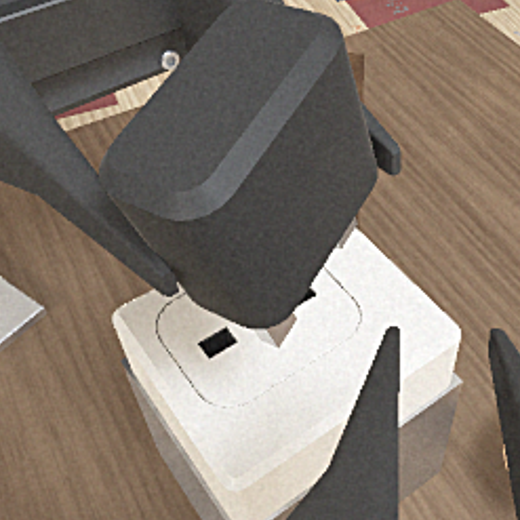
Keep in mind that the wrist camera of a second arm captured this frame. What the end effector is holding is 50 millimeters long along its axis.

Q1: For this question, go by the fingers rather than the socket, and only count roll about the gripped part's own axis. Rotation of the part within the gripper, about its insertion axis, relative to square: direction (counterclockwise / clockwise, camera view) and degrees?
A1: counterclockwise, 22°
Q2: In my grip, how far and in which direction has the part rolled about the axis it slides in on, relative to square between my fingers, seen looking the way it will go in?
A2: 22° counterclockwise
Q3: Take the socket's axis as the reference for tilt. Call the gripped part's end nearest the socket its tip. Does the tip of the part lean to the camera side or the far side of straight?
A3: It leans to the far side, by 7°.
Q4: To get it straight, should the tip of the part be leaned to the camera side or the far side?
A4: Lean it 7° to the camera side.
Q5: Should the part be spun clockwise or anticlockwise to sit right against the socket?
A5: clockwise
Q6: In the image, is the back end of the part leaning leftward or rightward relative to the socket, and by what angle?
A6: Leftward, 13°
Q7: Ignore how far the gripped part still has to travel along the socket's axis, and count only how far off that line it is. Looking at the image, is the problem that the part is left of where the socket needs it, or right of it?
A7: It's right of it.
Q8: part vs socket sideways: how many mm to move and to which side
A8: 11.3 mm, left
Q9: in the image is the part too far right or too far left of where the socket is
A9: too far right
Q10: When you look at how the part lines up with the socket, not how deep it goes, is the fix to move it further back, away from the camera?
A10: Yes
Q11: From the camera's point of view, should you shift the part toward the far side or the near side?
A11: The far side
